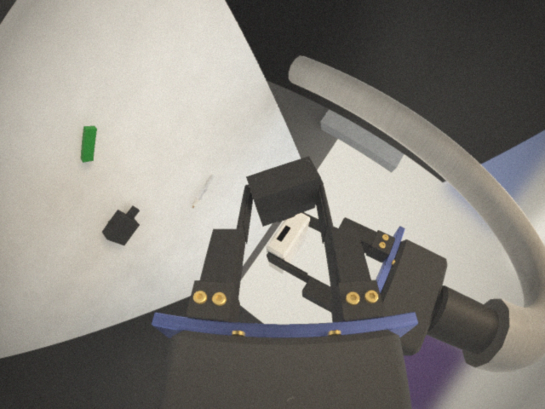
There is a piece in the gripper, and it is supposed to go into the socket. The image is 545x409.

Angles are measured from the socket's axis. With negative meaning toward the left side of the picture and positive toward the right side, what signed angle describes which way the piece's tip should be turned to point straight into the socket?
-2°

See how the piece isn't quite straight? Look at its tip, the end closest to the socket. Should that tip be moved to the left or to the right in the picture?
Left

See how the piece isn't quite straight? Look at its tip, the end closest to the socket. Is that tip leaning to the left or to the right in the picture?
Right

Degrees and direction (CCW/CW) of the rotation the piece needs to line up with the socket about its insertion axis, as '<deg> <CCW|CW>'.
37 CCW

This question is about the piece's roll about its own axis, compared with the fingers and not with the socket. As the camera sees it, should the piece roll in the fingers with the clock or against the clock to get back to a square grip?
with the clock

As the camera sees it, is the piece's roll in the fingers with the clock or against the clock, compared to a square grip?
against the clock

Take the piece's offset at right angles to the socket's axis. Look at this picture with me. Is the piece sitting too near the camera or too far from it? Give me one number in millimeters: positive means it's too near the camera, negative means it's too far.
-8.6 mm

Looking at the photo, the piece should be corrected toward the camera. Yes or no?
Yes

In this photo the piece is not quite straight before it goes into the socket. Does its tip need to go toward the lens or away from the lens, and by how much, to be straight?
Toward the lens, 5°
